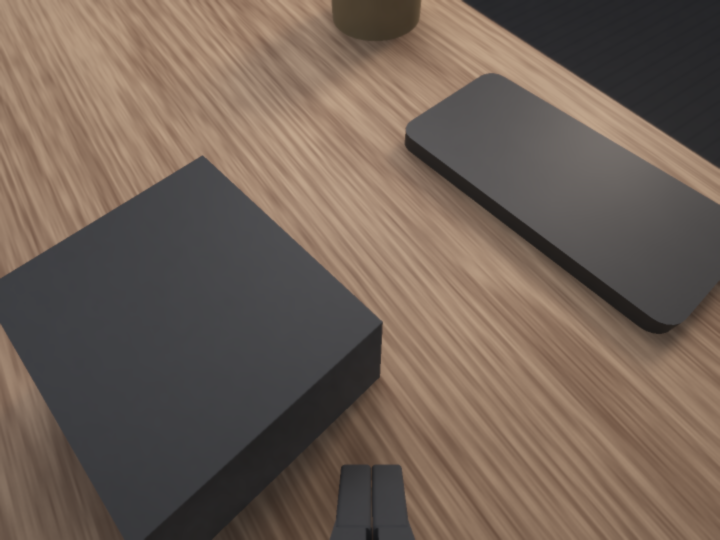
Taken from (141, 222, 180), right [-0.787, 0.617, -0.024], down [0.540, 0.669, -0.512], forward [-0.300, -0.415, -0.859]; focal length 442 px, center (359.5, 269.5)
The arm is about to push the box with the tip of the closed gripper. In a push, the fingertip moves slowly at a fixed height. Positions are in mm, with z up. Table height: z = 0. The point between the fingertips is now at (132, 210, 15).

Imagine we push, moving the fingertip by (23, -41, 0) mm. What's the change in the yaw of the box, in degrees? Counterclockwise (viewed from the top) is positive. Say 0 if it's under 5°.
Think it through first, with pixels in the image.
The push goes from (371, 482) to (250, 426).
In the image, it goes mostly left.
The center of mass is at (204, 338). Projected to the push's height, it's at (214, 351).
The push's line passes below the center of mass.
Pushing left, below the center of mass, turns it clockwise.
Answer: -11

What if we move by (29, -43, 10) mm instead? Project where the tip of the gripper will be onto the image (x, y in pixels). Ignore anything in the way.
(226, 427)

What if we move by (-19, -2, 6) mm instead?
(412, 437)

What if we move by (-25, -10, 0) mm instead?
(408, 412)
